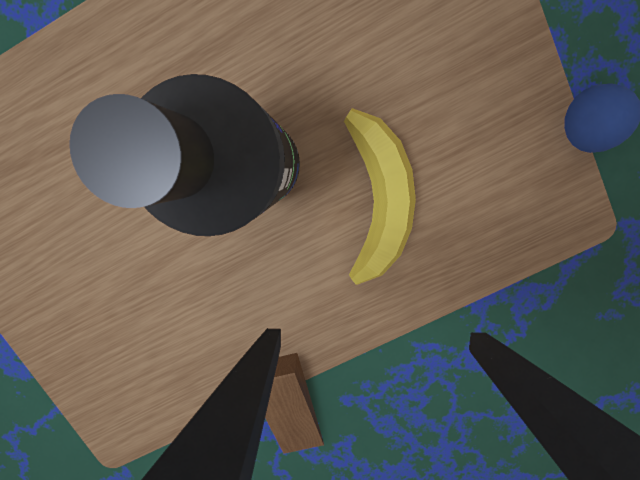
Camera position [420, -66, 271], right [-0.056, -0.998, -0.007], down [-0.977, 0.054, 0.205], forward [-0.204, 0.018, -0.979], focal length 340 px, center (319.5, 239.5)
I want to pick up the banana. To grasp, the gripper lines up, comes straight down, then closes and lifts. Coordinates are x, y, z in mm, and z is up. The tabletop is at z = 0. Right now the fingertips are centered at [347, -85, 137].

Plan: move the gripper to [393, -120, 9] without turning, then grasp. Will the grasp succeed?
Yes.
